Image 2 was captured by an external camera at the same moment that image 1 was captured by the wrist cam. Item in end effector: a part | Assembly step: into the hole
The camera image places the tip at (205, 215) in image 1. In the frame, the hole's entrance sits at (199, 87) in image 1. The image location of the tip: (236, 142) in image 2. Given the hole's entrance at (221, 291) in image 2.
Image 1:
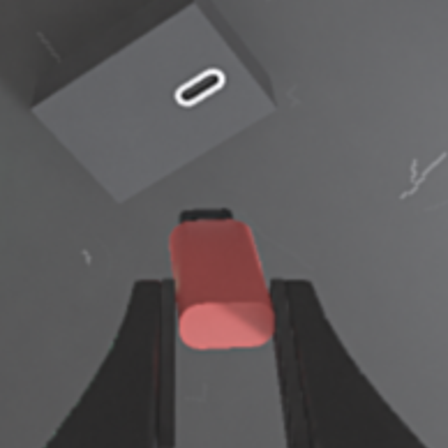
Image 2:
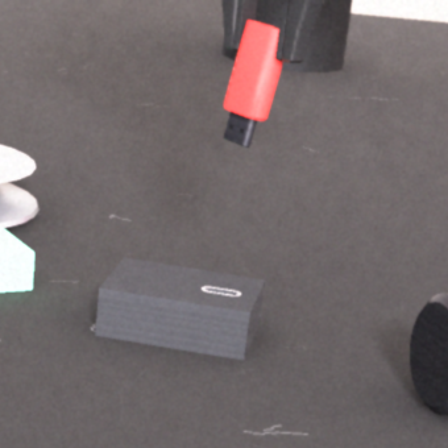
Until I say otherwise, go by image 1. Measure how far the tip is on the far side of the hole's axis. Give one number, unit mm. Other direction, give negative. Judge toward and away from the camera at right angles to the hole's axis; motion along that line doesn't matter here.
0.2

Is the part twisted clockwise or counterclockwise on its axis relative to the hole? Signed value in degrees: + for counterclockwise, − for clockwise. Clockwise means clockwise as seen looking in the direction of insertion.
-35

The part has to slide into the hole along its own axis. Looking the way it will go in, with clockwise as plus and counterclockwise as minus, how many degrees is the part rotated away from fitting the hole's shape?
+35°

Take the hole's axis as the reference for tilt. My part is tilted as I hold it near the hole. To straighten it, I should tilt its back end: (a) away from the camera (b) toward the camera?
a

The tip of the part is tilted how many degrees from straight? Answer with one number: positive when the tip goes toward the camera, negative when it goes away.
-11°
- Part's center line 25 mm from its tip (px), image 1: (224, 311)
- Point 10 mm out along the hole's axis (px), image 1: (202, 116)
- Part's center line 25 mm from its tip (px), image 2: (265, 39)
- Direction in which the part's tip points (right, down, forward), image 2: [-0.26, 0.90, 0.35]
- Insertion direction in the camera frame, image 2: [-0.10, 0.89, 0.45]
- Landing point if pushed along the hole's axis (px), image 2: (217, 290)
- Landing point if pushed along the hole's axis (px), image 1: (194, 88)
